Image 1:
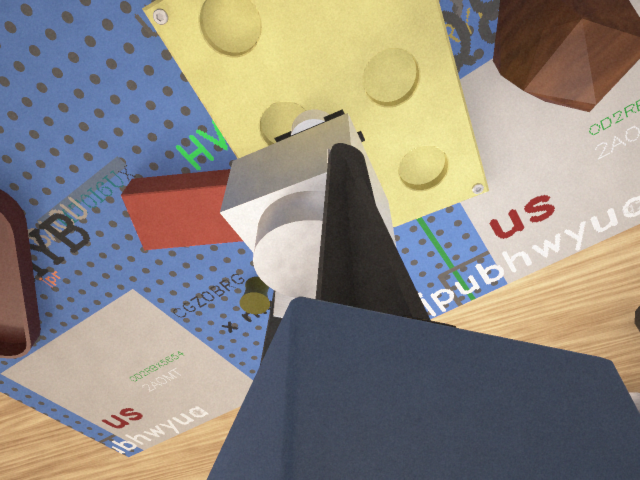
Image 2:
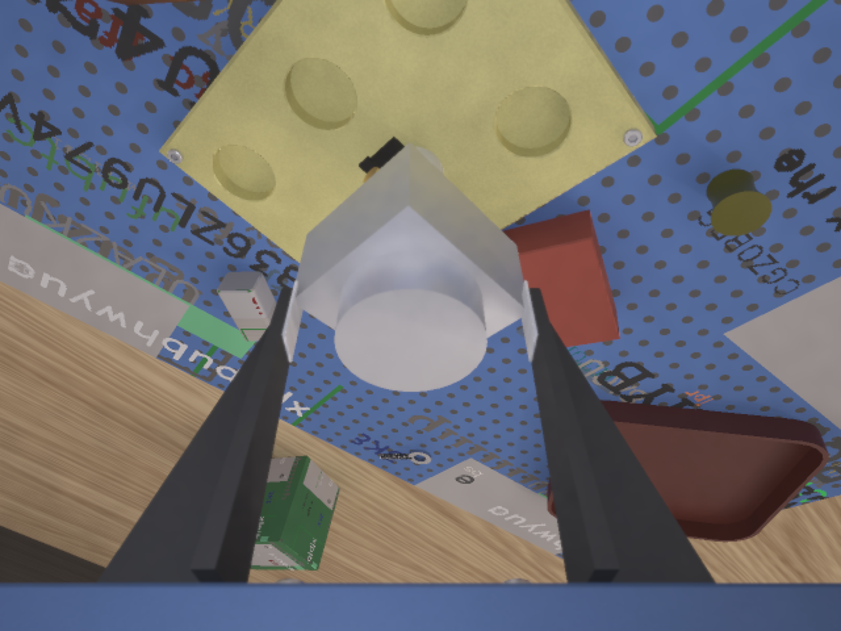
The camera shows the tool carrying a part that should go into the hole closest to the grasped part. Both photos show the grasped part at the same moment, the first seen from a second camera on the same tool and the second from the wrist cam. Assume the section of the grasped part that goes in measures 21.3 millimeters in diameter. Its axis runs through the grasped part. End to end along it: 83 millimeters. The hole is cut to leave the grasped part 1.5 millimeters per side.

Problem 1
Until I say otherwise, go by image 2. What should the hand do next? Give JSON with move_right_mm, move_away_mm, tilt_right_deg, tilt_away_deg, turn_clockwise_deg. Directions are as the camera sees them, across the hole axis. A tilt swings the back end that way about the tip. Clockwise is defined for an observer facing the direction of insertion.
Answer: {"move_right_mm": 6.8, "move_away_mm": 11.4, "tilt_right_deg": -8, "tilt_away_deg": 4, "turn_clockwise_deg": 0}
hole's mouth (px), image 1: x=286, y=128
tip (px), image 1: x=314, y=129
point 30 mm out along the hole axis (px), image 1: x=283, y=156
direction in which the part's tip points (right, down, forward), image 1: [0.00, -0.71, 0.71]
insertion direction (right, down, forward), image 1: [-0.02, -0.59, 0.81]
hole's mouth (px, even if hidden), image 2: x=425, y=200
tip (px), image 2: x=413, y=172
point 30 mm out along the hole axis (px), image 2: x=412, y=251
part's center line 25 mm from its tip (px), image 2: x=413, y=212
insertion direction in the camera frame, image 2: [0.15, -0.72, 0.68]
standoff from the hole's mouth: 1.7 mm
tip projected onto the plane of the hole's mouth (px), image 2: x=414, y=170
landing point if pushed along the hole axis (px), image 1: x=314, y=128
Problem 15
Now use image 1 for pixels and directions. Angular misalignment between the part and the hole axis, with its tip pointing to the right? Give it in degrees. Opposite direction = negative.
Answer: 1
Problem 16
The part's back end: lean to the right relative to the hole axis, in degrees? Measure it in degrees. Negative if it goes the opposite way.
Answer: -1
